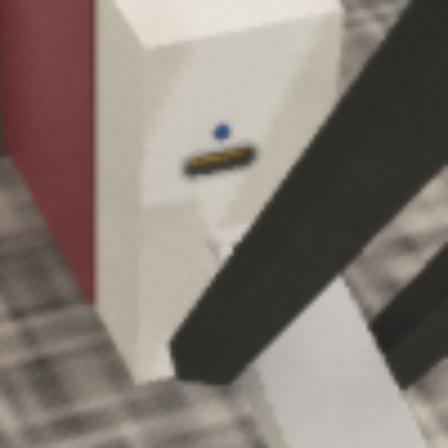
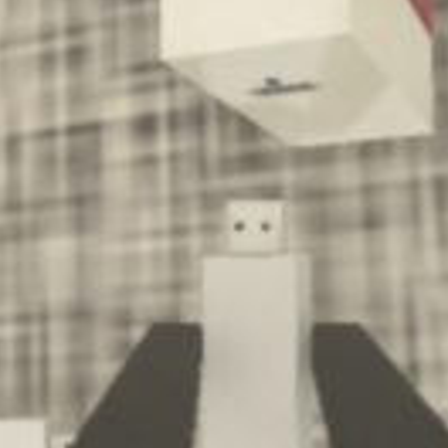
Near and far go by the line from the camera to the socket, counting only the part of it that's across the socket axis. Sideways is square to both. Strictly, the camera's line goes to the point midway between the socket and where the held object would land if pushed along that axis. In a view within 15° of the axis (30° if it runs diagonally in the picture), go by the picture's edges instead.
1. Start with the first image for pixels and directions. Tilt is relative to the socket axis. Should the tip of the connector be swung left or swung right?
It should be swung left.

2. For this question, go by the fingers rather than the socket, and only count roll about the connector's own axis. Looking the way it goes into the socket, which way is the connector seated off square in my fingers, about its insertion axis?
Counterclockwise

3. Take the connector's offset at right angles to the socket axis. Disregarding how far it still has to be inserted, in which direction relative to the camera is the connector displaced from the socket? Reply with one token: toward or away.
toward

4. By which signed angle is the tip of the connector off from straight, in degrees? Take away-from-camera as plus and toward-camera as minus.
-4°

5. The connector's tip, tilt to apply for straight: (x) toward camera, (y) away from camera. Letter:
y

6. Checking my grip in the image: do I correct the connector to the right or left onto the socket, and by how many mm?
Right, 1.9 mm

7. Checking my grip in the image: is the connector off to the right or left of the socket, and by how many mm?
Left, 1.9 mm

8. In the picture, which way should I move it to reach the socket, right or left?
right
